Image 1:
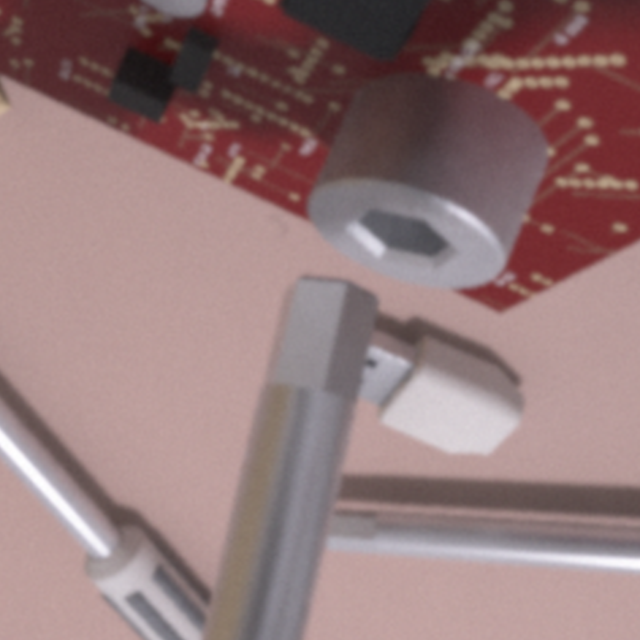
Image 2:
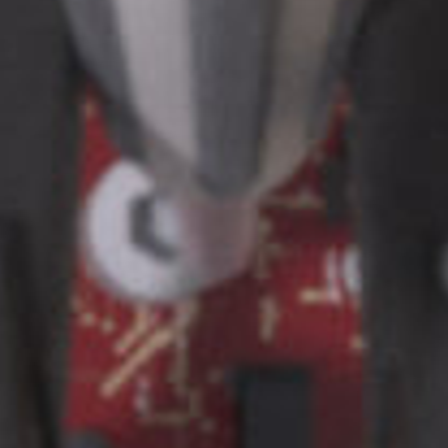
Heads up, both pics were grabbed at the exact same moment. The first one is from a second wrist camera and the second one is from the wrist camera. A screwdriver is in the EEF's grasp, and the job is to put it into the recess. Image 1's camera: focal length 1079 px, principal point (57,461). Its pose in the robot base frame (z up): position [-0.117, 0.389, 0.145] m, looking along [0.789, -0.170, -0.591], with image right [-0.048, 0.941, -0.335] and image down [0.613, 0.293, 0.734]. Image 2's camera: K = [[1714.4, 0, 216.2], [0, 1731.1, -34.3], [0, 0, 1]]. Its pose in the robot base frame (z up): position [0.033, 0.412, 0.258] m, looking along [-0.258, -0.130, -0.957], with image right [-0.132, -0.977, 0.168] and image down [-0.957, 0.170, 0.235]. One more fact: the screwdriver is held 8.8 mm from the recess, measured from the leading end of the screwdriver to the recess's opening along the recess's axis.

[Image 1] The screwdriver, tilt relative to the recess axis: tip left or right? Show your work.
Tip at (332,289)
30 mm back along its center line: (256,621)
If it were straight, that would be at (195,599)
The difference has a component of 65.0 px right
At about 11.93 px/mm, that's 65.0 / 11.93 = 5.4 mm
Its back end leans asin(5.4 / 30) = 10° that way, so its tip points left
Final answer: Left

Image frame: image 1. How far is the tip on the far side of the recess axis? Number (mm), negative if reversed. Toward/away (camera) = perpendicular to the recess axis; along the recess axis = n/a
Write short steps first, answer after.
Tip at (332,289), recess at (400,239)
Gap along the axis ≈ 8.8 mm
Pushed straight in, it lands at (370,202)
Its miss has a component of 24.3 px towards the camera
Scale that way ≈ 4.94 px/mm
Offset = 24.3 / 4.94 = 4.9 mm
Final answer: -4.9

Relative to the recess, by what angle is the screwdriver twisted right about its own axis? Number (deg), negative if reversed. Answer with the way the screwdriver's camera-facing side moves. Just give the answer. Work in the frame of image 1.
0

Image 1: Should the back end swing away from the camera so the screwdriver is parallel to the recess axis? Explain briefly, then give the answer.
If it were straight, the screwdriver would be seen about 69° from end-on
It's seen about 73° from end-on
Its back end leans 73 - 69 = 4° away from the camera, so its tip points towards the camera
Final answer: No

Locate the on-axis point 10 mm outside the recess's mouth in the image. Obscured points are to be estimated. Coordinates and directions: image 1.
(359,334)

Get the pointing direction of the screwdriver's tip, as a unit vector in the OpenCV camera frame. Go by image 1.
[0.24, -0.97, 0.09]

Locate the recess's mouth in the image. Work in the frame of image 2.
(164,223)

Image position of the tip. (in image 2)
(215,249)

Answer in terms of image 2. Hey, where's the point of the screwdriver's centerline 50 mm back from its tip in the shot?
(215,168)

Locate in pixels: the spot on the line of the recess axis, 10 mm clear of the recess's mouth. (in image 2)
(178,213)

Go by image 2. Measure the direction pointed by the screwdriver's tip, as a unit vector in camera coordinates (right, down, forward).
[0.00, 0.30, 0.95]

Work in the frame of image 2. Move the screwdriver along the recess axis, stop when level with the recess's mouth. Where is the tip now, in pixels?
(201,257)

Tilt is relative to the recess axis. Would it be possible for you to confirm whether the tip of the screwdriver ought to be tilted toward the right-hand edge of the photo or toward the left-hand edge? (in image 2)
It ought to be tilted toward the left-hand edge.

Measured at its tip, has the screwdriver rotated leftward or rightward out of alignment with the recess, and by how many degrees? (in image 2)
Rightward, 11°
